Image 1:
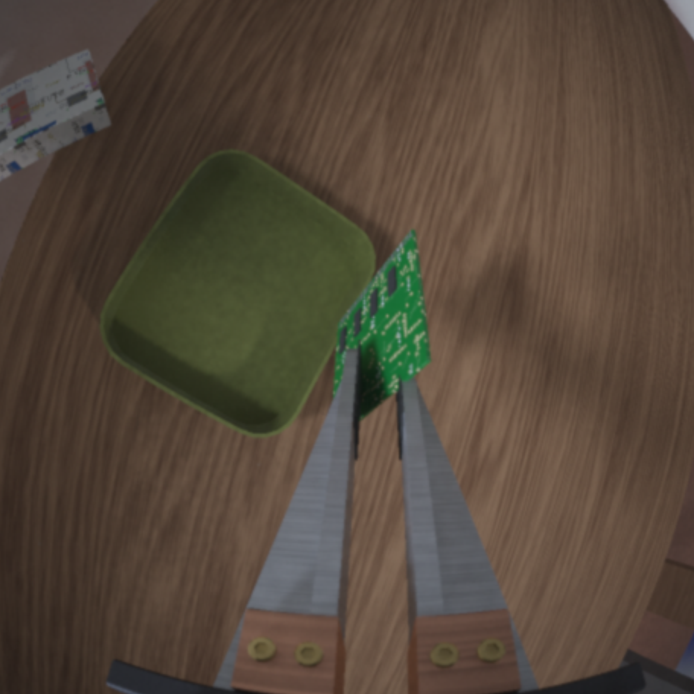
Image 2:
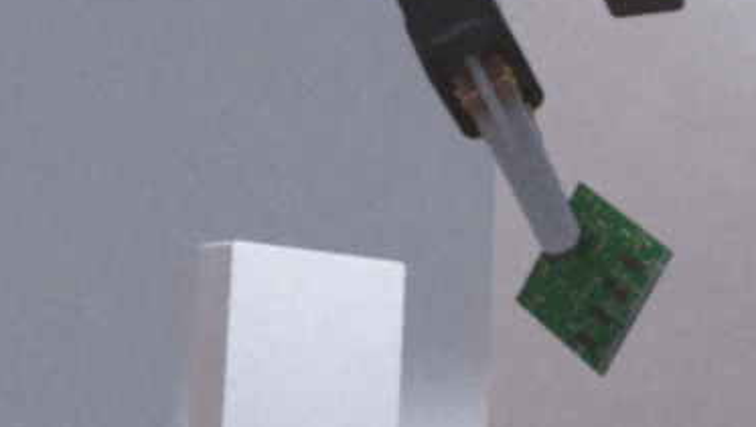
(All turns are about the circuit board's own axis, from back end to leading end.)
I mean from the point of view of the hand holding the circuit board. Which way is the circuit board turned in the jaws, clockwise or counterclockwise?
Clockwise
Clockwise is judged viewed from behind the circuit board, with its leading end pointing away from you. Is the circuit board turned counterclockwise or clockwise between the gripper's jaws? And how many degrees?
Clockwise, 30°
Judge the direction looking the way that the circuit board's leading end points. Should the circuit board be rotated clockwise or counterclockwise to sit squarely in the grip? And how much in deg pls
Counterclockwise, 30°
